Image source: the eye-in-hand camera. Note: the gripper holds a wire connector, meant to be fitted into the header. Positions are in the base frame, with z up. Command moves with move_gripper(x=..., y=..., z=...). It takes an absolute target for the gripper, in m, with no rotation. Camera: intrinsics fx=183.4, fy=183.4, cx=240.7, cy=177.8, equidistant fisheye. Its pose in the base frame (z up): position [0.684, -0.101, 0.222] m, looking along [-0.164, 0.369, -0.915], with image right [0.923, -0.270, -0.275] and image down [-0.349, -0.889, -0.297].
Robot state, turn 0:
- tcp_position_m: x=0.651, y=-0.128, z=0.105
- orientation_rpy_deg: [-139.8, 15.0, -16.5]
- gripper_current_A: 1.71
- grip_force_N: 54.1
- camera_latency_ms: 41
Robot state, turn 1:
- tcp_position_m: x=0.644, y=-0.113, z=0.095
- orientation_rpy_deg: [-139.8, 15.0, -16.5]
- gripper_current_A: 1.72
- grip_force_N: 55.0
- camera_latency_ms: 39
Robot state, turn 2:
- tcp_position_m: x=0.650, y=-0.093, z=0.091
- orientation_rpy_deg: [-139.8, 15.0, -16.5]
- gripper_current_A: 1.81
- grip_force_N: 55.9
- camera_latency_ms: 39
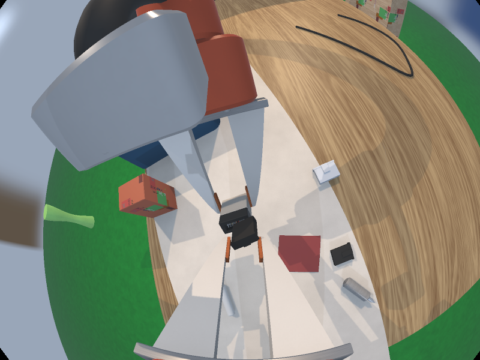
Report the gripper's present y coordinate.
-0.093
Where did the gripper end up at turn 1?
x=0.644, y=-0.113, z=0.095
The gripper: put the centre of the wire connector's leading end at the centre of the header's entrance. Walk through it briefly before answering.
Now at x=0.650, y=-0.093, z=0.091
Move by x=-0.008, y=0.001, z=0.000
x: 0.650 - 0.008 = 0.642
y: -0.093 + 0.001 = -0.092
z: 0.091 + 0.000 = 0.091
Final answer: move_gripper(x=0.642, y=-0.092, z=0.091)
